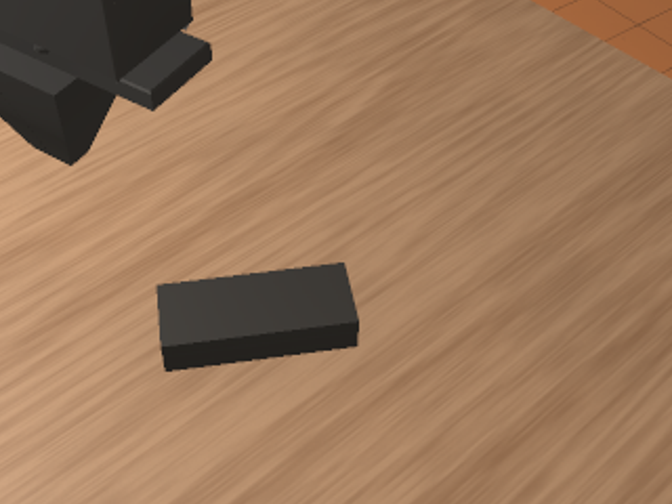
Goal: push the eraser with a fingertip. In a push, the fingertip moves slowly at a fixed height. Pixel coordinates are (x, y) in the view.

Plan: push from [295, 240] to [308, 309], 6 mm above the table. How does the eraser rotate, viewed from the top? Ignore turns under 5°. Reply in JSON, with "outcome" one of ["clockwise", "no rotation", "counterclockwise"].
{"outcome": "clockwise"}

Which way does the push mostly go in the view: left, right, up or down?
down
